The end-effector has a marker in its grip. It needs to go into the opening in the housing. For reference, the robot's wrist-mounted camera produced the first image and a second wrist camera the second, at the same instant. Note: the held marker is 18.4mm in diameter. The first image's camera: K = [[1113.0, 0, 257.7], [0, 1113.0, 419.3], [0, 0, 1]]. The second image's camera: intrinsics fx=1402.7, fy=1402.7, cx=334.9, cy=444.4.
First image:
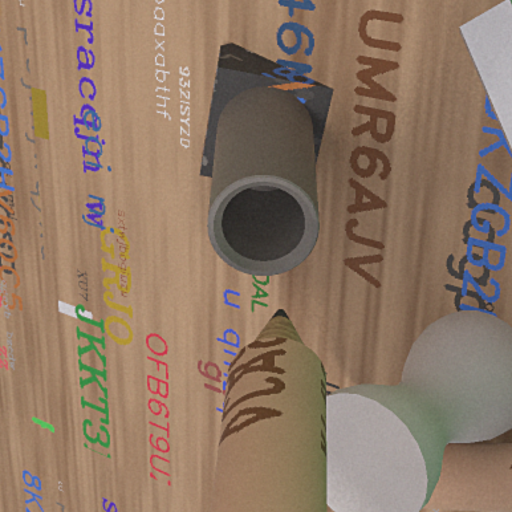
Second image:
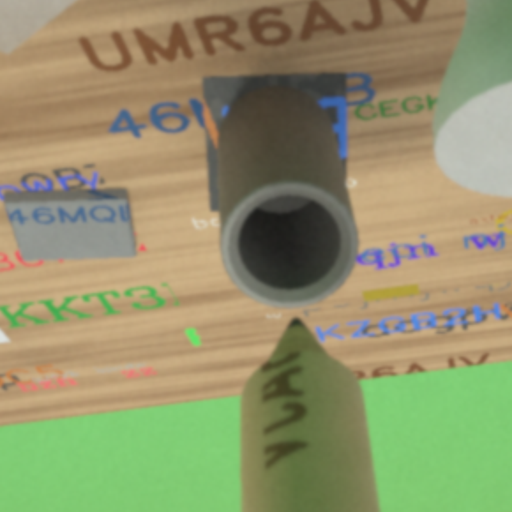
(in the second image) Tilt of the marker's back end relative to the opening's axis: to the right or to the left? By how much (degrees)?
Left, 1°

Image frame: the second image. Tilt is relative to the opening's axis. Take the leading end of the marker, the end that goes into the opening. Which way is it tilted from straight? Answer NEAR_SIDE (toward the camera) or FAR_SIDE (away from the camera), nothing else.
NEAR_SIDE

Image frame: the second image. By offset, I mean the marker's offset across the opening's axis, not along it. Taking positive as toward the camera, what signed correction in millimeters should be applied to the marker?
-4 mm

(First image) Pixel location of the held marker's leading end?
(280, 312)

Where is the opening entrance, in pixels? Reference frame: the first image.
(263, 227)

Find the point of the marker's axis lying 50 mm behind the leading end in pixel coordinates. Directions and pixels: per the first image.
(271, 463)

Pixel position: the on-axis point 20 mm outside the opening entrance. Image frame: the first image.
(262, 271)

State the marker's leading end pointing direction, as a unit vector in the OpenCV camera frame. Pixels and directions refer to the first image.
[0.05, -0.58, 0.81]

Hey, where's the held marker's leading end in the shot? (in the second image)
(296, 321)

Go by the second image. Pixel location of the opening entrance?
(290, 247)

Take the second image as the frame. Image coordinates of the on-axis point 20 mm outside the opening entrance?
(296, 295)

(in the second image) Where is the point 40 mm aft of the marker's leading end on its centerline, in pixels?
(306, 465)

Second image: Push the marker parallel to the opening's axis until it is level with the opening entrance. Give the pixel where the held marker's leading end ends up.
(284, 228)

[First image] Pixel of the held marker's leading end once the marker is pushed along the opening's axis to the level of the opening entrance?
(280, 227)

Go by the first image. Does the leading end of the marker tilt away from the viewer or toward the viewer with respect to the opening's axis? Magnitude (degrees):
Away, 2°

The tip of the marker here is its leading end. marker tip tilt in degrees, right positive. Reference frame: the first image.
2
